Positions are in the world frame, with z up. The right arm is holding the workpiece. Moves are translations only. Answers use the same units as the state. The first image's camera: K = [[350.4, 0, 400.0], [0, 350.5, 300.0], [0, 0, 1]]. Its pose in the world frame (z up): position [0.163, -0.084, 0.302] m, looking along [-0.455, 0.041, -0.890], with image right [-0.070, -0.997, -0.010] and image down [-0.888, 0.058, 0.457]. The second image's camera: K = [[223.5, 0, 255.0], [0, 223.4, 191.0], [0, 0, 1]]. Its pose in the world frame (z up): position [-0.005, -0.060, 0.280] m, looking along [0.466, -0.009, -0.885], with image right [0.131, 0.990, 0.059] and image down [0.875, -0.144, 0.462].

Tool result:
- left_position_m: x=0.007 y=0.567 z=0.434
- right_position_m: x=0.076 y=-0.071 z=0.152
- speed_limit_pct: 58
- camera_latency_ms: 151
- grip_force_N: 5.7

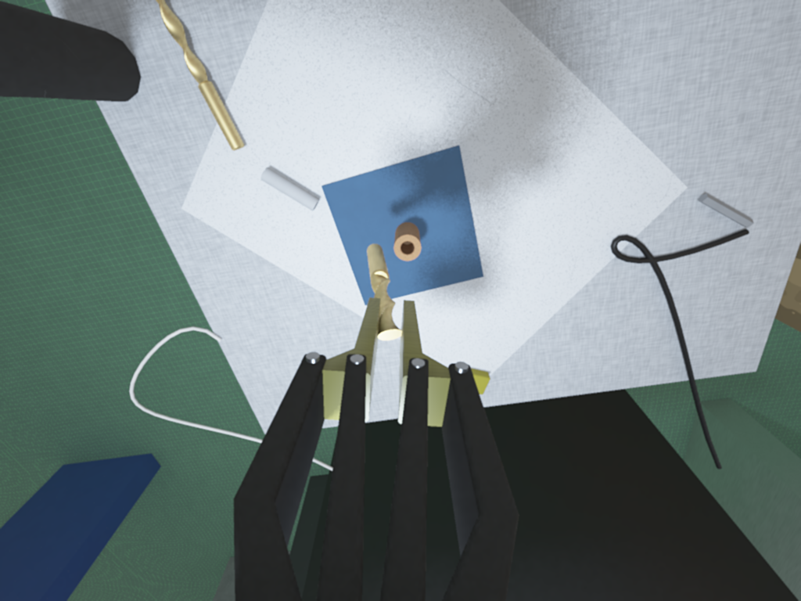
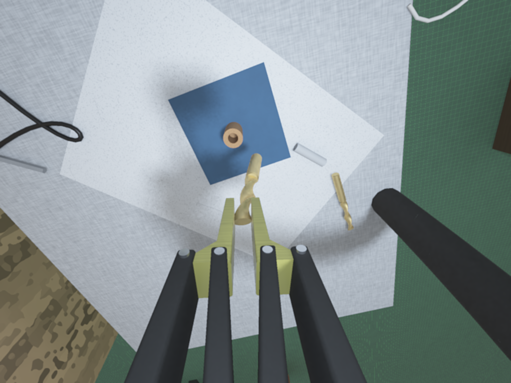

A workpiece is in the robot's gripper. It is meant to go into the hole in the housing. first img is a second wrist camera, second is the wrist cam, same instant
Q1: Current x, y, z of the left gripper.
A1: x=0.007 y=0.567 z=0.434
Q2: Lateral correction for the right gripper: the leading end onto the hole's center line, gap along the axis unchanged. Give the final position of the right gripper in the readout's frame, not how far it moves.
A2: x=0.062 y=-0.096 z=0.152
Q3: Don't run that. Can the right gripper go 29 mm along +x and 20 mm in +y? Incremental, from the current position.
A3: x=0.029 y=0.020 z=0.000
